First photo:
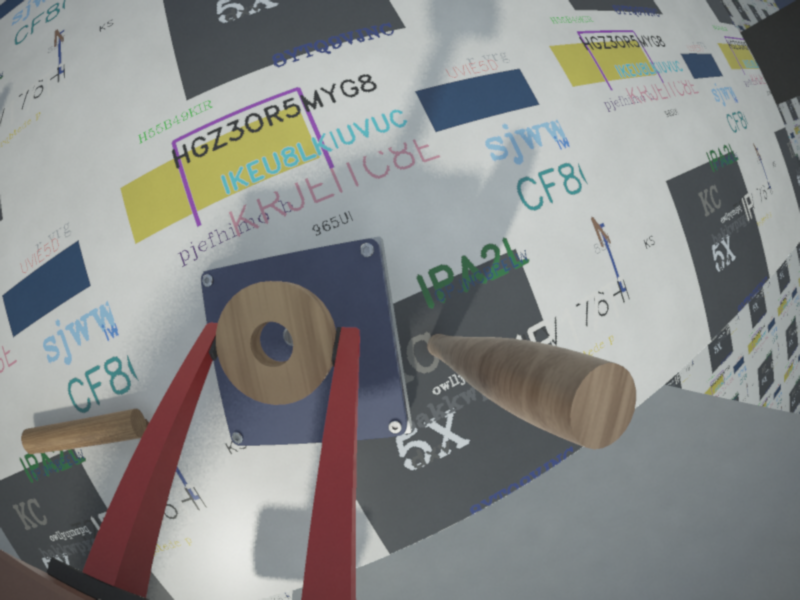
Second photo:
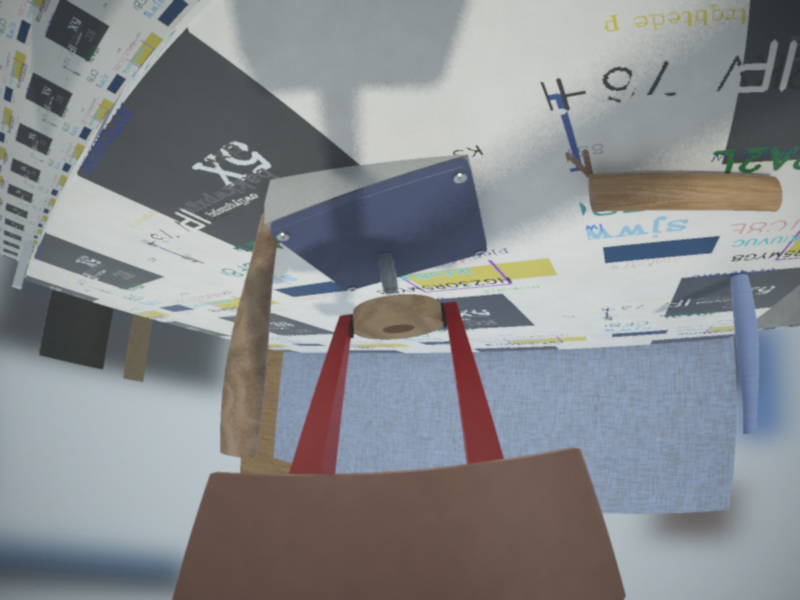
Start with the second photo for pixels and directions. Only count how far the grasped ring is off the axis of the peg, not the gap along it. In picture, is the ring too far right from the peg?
Yes

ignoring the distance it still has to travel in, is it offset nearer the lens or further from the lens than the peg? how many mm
nearer the lens, 0.6 mm

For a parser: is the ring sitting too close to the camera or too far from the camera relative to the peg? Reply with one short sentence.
It is too close to the camera.

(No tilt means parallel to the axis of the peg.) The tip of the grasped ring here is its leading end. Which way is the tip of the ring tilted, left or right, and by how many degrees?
Right, 5.1 degrees

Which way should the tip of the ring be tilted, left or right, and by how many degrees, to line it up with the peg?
Left, 5.1 degrees

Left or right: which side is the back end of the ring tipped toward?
Left
